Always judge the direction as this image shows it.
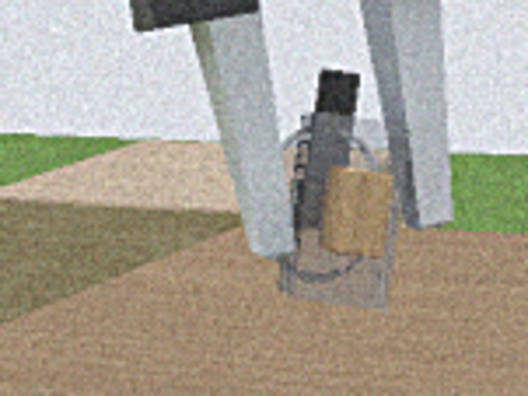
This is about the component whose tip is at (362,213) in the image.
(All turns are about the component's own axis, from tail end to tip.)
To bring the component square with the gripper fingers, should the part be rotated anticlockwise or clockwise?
Anticlockwise
